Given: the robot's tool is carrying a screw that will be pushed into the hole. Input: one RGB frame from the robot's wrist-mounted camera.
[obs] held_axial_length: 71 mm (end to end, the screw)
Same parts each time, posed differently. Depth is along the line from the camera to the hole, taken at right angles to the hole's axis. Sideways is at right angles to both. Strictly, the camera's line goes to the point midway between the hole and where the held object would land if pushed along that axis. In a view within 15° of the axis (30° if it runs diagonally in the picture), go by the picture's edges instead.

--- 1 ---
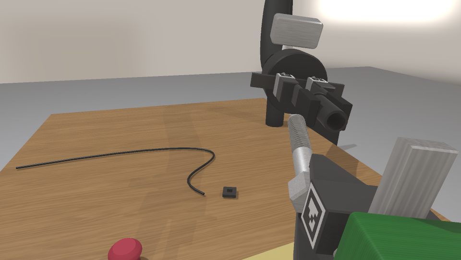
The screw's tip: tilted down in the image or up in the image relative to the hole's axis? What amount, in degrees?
14° up
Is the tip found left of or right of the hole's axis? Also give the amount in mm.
28.6 mm left
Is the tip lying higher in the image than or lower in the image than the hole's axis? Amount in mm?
1.1 mm higher

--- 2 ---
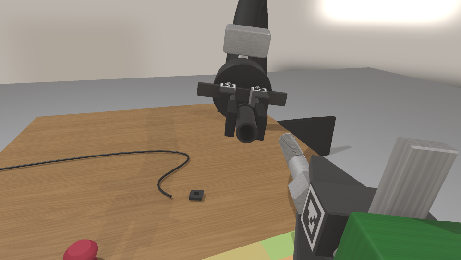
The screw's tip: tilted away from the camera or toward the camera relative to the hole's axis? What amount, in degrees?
0°
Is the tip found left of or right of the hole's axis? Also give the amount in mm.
26.6 mm right
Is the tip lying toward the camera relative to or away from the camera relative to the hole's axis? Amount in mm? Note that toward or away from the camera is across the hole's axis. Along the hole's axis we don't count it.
11.1 mm away

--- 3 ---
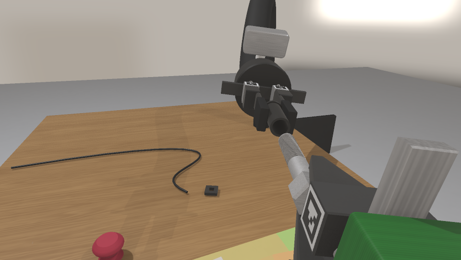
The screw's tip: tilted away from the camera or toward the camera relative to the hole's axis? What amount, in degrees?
0°
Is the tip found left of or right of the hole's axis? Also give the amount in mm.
0.0 mm
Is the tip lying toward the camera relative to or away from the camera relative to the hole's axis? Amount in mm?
0.0 mm

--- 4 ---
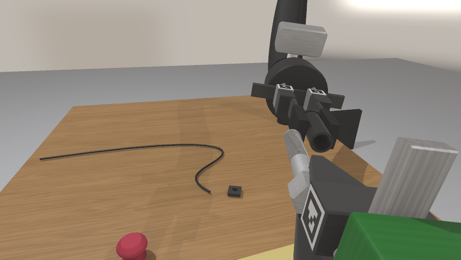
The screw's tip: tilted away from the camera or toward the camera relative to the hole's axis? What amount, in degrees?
1° toward
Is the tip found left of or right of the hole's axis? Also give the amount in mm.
17.6 mm left
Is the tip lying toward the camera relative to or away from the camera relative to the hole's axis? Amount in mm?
14.8 mm toward
